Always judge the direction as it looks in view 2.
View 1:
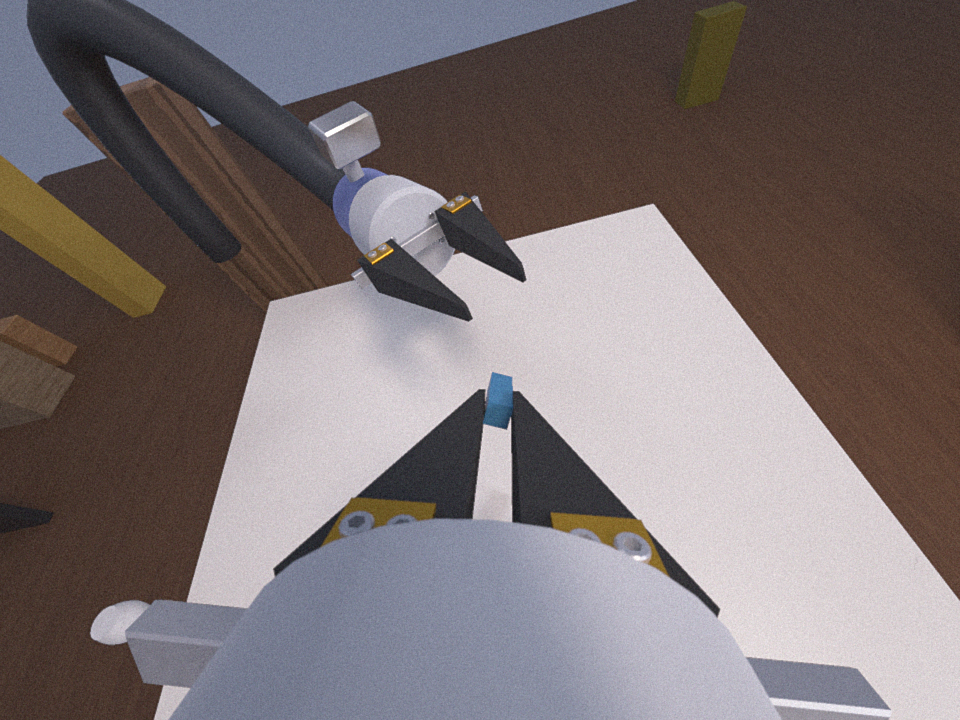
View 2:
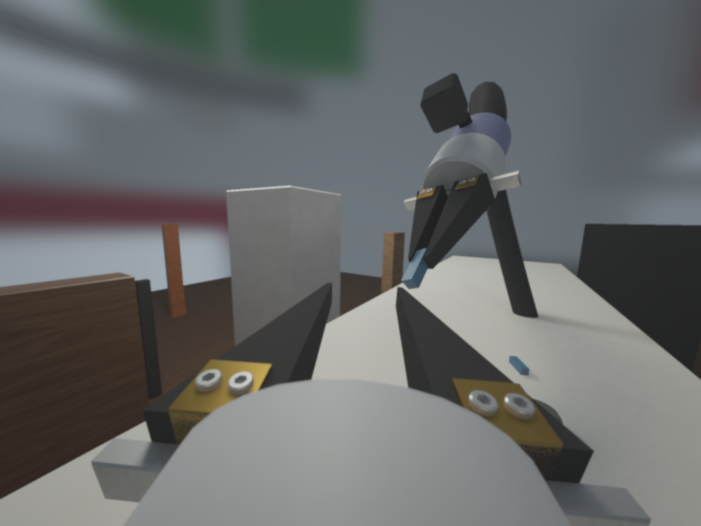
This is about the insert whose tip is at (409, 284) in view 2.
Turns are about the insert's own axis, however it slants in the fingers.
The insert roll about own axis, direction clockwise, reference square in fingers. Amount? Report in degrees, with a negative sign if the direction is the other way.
-11

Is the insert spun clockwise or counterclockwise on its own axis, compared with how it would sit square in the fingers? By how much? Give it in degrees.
counterclockwise, 11°
